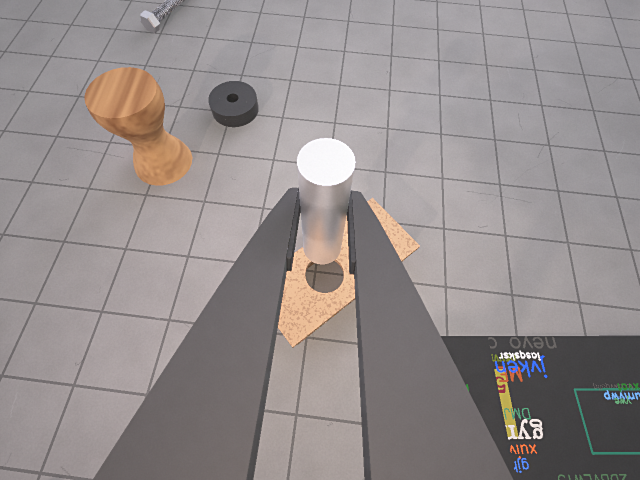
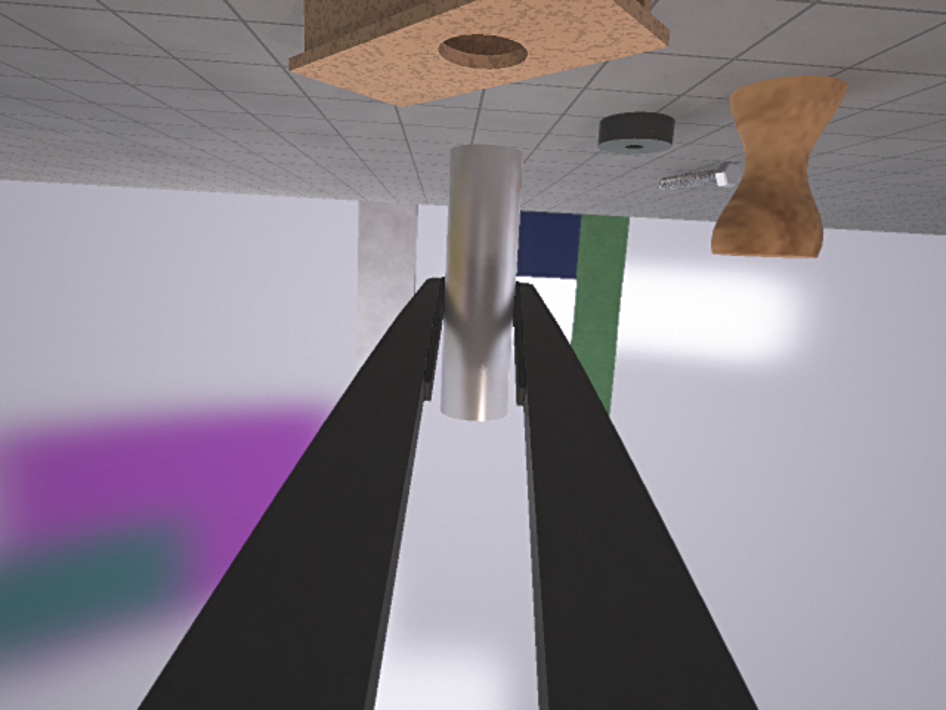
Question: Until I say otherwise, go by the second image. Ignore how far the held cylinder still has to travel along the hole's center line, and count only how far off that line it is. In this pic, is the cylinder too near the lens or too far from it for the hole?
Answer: Too far

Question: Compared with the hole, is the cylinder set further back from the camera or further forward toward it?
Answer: Further back

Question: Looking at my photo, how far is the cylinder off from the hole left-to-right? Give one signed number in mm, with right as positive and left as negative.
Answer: +2 mm

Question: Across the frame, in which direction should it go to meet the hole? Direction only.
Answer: left

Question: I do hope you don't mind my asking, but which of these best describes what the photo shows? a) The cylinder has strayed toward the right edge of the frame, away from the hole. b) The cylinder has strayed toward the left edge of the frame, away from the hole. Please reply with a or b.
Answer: a
